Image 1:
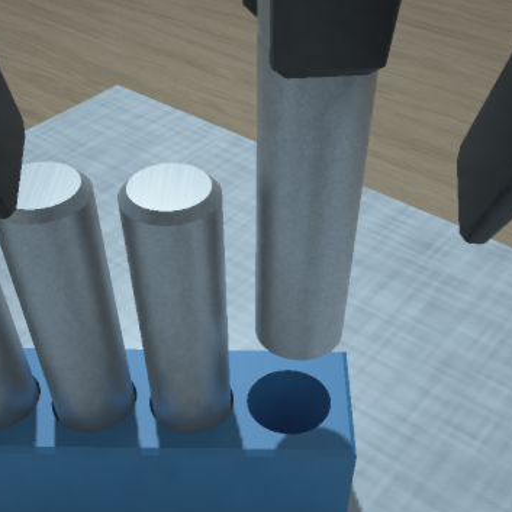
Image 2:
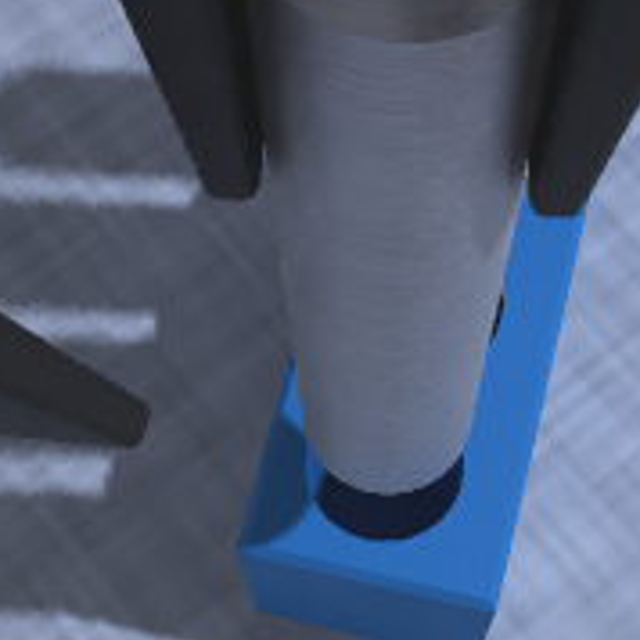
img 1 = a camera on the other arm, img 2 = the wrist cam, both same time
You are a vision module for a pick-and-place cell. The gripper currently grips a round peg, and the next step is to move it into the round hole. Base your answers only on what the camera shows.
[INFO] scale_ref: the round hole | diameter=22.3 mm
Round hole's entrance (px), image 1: (288, 400)
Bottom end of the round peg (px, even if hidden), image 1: (298, 334)
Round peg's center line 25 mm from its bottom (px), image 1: (304, 250)
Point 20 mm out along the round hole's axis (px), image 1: (291, 347)
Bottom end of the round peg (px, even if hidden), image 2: (387, 418)
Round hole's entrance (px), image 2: (384, 465)
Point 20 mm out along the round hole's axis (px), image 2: (387, 418)
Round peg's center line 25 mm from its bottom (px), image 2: (389, 342)
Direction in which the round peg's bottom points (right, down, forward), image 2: [-0.05, 0.25, 0.97]
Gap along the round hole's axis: 24.2 mm
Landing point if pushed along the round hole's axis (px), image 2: (384, 474)
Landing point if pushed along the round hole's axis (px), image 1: (294, 400)
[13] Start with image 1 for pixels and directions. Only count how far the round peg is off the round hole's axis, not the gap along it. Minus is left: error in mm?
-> 1.4 mm
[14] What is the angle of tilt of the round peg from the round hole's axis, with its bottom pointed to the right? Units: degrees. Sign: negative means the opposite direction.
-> 0
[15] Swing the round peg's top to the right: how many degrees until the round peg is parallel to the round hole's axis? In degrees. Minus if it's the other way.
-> 0
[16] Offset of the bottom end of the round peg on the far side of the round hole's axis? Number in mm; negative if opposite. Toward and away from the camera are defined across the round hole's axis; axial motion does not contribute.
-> +0.4
